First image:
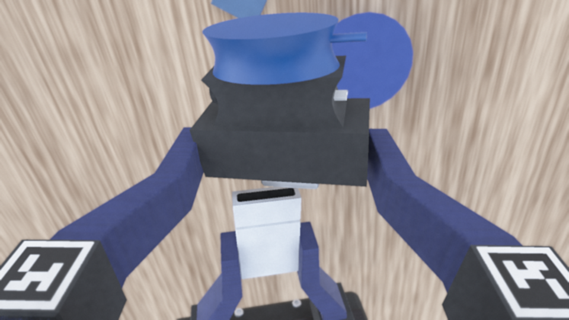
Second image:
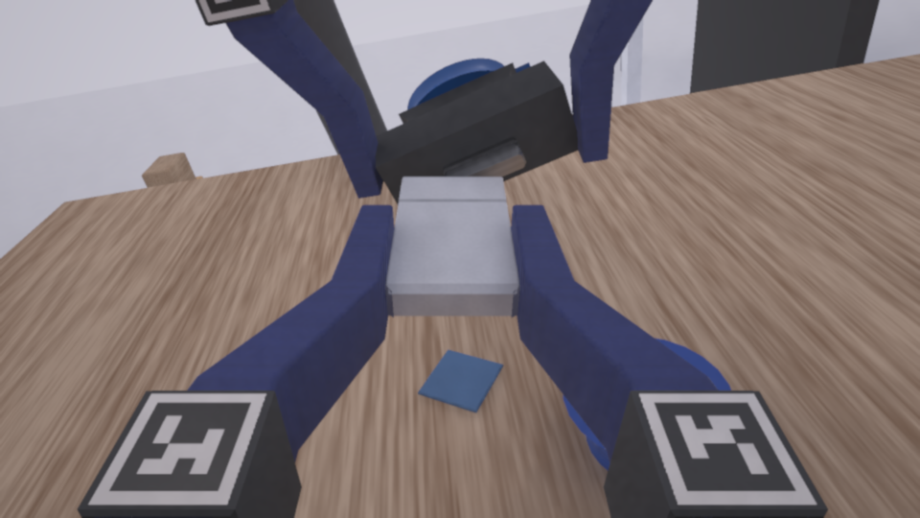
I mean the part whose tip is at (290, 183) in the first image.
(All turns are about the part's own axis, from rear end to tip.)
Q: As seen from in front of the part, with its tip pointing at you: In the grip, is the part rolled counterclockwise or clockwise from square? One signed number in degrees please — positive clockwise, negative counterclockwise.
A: -12
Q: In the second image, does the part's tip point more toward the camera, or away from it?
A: toward
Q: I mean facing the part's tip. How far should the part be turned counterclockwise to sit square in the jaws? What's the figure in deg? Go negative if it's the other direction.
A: -12
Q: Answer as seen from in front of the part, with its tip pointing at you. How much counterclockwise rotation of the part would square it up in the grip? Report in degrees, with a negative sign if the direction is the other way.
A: -12
